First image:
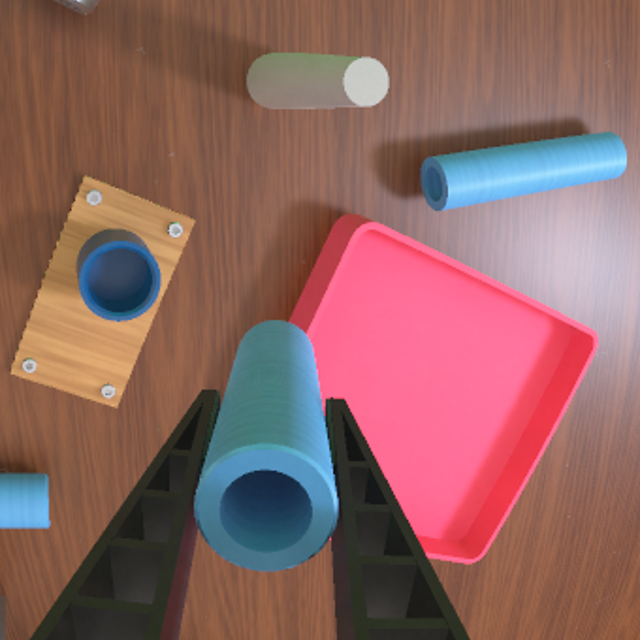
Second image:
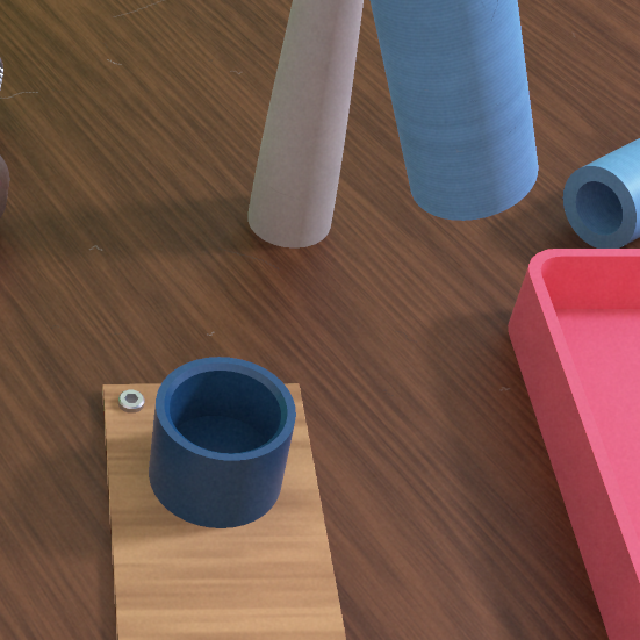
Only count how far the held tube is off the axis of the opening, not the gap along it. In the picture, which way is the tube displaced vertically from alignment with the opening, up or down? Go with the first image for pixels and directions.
Down

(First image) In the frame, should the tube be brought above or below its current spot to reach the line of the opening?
Above

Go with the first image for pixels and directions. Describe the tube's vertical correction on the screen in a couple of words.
Move it up

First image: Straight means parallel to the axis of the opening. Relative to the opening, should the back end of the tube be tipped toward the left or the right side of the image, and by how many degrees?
Toward the right side, 18.4 degrees

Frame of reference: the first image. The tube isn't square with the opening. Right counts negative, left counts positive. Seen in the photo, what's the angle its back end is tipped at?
18.4°

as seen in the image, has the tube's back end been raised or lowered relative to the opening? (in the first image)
it's been raised.

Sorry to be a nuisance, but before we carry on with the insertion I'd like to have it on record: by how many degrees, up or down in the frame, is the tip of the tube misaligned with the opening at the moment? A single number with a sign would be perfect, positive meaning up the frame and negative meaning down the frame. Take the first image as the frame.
-8.6°

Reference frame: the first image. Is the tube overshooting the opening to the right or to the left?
right
